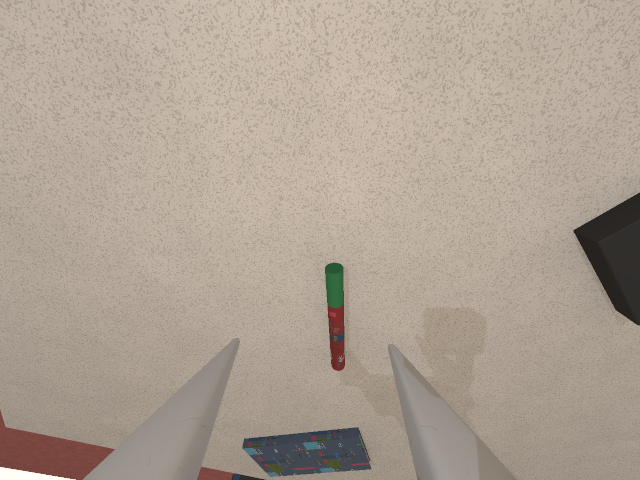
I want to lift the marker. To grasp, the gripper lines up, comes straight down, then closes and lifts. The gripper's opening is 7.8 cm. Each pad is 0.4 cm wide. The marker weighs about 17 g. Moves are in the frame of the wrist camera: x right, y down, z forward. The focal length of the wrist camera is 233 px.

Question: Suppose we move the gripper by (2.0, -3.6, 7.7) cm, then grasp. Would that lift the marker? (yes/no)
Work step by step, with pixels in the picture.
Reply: Open fingertips: (294, 258) and (385, 262)
Their height above the table: 0.9 cm
Way in: clear.
Between the pads: nothing. They close 0.6 cm to the side of it.
Answer: no
